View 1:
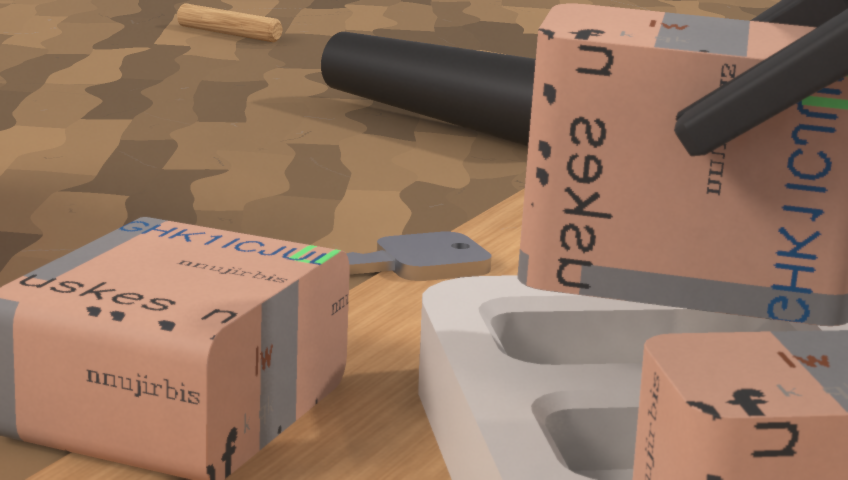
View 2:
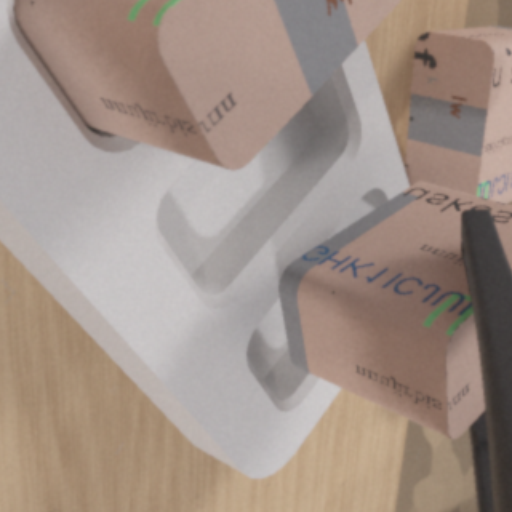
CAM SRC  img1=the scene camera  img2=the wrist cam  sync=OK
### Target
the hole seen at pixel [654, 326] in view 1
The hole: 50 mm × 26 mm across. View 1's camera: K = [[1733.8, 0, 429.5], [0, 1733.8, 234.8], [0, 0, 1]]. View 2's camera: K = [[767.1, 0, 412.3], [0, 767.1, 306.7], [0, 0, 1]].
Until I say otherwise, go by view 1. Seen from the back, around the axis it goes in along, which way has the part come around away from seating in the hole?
Clockwise

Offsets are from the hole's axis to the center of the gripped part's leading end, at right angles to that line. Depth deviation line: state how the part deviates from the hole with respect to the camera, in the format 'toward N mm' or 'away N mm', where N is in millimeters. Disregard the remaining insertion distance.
toward 15 mm

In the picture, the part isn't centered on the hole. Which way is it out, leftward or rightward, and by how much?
Rightward, 4 mm

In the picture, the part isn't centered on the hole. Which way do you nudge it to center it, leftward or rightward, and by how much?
Leftward, 4 mm

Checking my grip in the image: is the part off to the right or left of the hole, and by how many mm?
Right, 4 mm

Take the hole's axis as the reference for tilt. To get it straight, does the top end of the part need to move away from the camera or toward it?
Away

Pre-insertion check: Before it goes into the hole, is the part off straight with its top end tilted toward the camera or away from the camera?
Its top end is tilted 2° toward the camera.

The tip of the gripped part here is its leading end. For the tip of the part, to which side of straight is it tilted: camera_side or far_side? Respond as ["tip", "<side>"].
["tip", "far_side"]
